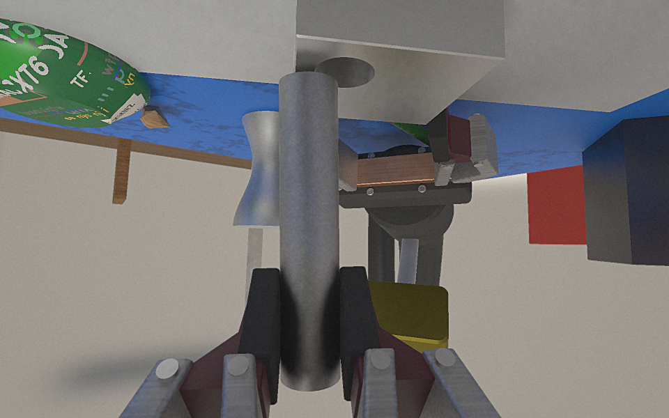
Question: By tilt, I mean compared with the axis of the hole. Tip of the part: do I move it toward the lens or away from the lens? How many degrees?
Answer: Away from the lens, 4°
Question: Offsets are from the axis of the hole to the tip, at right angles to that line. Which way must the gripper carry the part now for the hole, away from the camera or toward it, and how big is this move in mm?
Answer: Toward the camera, 2.5 mm.
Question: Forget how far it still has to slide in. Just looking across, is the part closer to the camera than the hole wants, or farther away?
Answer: farther away
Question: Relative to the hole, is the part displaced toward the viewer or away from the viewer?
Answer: Away from the viewer
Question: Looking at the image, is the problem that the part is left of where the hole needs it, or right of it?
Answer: It's left of it.
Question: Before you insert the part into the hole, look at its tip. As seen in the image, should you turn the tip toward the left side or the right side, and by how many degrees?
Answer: The right side, 2 degrees
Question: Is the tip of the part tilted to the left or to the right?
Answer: The tip is tilted to the left.
